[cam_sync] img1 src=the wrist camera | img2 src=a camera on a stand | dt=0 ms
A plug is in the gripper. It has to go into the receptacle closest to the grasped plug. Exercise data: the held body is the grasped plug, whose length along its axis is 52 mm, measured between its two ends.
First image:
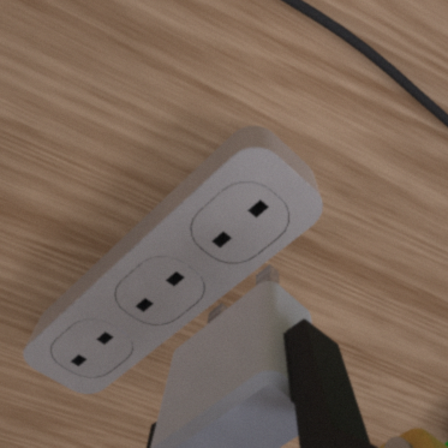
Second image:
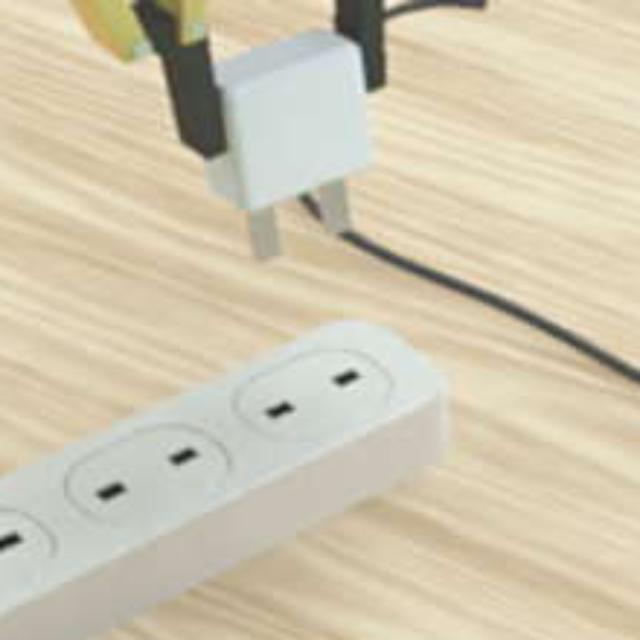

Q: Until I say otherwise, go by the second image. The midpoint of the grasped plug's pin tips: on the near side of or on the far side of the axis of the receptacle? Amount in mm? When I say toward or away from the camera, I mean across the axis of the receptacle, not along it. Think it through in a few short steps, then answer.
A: The second image: tip at [303, 244], receptacle at [313, 394]
The first image: tip at [243, 291], receptacle at [239, 224]
Let g be the gap along the axis, d the offset away from the second image's camera, and s the offset to the right in the second image
s ≈ 2.2 mm
In the second image it looks 38.6 mm out along the axis: 0.81 g + 0.59 d = 38.6
In the first image it looks 21.8 mm out along the axis: 0.57 g - 0.79 d - 0.2 s = 21.8
Solving: g = 44.7 mm, d = 4.1 mm
=> far side, 4.1 mm

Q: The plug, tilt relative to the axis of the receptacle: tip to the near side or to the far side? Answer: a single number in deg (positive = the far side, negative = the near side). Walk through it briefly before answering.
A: If it were straight, the plug would be seen about 57° from end-on
It's seen about 63° from end-on
Its back end leans 63 - 57 = 6° to the far side, so its tip points to the near side
=> -6

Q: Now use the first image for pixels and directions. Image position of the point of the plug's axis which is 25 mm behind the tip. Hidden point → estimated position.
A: [239, 350]

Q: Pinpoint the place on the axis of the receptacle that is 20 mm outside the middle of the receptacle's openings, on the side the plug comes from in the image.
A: [239, 255]

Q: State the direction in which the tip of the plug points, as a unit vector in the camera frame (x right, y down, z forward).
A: [0.05, -0.37, 0.93]

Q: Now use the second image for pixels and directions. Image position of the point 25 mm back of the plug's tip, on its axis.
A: [289, 156]

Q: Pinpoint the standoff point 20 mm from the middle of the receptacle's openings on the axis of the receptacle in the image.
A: [305, 333]

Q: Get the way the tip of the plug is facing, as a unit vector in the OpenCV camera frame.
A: [0.03, 0.78, 0.62]

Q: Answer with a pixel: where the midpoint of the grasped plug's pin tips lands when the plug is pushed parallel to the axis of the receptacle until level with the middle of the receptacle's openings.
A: [320, 383]

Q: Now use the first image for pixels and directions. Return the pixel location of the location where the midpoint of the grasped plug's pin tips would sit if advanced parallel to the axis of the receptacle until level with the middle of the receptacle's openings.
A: [242, 215]
